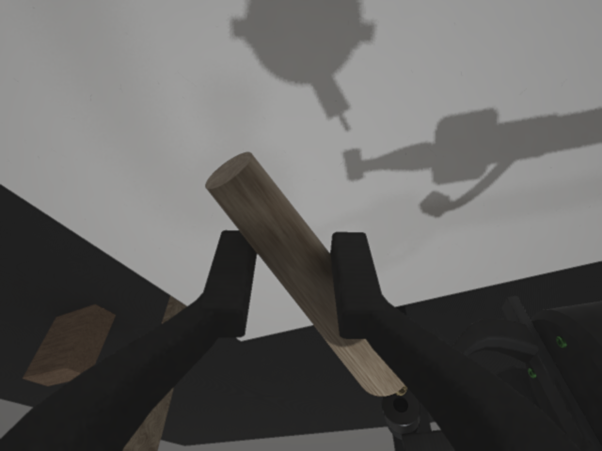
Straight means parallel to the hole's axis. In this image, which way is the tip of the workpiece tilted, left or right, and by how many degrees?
Right, 16 degrees

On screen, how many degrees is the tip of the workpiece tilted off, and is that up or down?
10°, down

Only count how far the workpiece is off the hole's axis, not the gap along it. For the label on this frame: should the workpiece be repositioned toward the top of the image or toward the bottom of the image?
Bottom

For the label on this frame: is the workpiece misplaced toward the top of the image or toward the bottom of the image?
Top

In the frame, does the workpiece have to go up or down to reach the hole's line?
It has to go down in the frame.
